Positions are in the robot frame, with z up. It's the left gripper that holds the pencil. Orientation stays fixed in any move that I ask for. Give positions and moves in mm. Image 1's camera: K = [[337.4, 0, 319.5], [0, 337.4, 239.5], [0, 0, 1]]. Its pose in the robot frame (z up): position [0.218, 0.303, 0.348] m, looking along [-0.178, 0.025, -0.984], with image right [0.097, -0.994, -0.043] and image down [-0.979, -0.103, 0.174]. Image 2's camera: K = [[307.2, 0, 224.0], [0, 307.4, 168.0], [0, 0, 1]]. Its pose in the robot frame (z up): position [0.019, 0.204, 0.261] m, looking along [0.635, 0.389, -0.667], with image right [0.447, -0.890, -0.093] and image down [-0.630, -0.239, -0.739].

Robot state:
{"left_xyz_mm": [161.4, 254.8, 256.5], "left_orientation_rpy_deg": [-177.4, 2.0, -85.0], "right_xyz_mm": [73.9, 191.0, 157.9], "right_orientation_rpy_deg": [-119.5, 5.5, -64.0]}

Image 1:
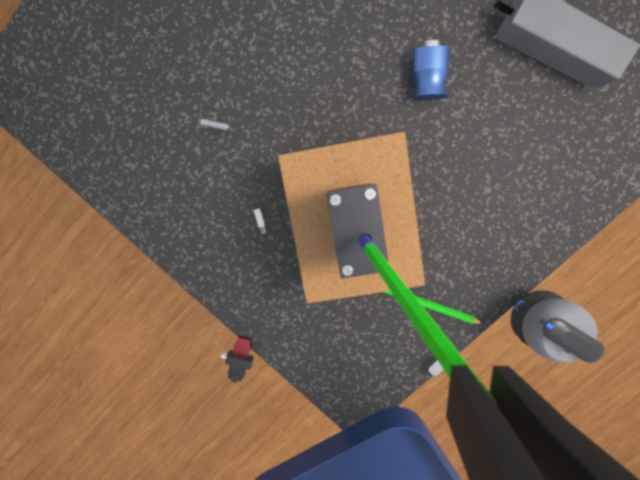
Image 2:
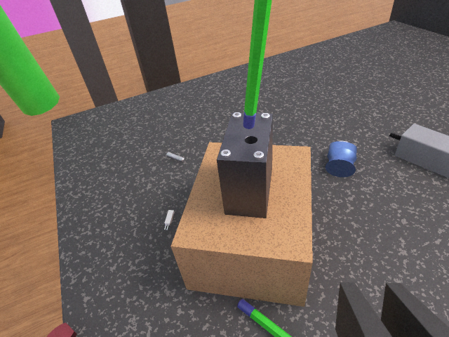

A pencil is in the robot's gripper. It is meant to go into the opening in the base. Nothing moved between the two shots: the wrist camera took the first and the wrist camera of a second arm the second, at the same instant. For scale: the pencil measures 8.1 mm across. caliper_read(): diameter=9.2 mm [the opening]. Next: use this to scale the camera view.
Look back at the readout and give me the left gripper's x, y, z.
[161.4, 254.8, 256.5]

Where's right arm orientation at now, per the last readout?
[-119.5, 5.5, -64.0]

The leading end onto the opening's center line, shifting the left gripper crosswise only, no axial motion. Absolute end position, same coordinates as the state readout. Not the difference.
[159.6, 252.6, 256.5]
